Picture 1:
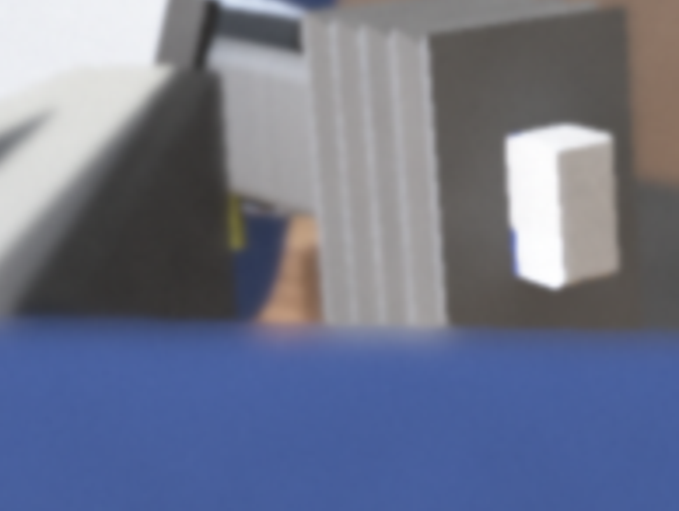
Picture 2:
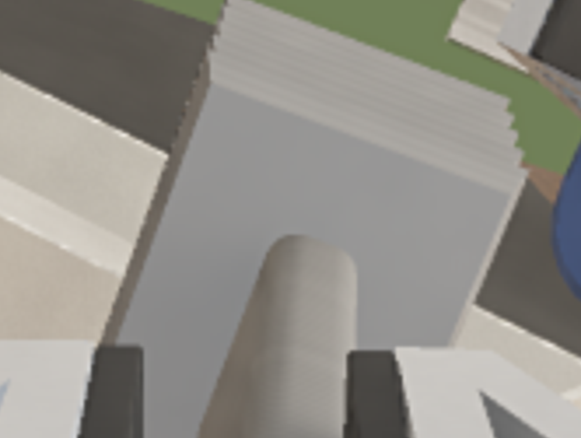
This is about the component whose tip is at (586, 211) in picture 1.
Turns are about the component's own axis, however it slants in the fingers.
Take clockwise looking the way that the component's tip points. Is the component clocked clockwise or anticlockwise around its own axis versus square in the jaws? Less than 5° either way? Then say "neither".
Clockwise
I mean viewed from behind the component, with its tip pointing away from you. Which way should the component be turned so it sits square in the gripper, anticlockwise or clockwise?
Anticlockwise
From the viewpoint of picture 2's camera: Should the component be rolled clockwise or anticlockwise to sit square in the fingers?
Anticlockwise
